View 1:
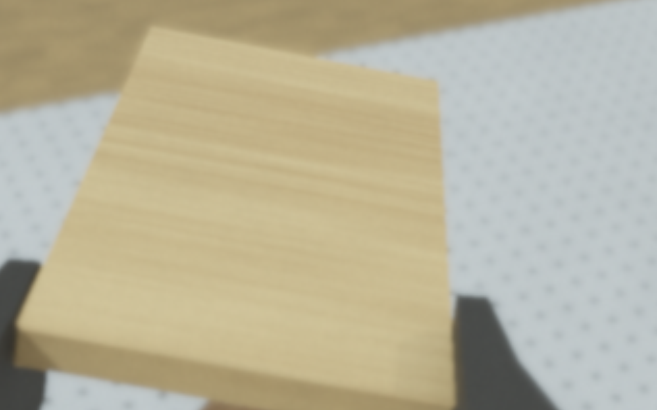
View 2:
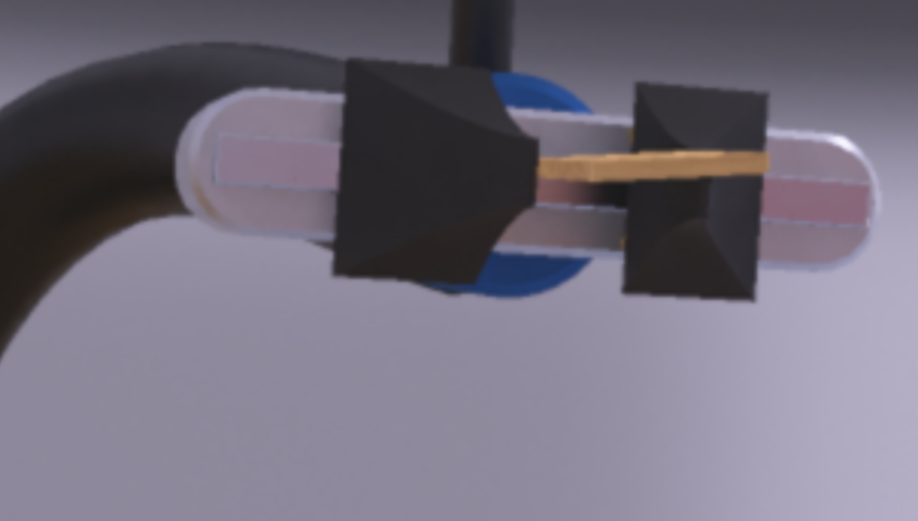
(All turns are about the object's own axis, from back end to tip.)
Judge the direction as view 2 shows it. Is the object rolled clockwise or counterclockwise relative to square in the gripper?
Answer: Counterclockwise
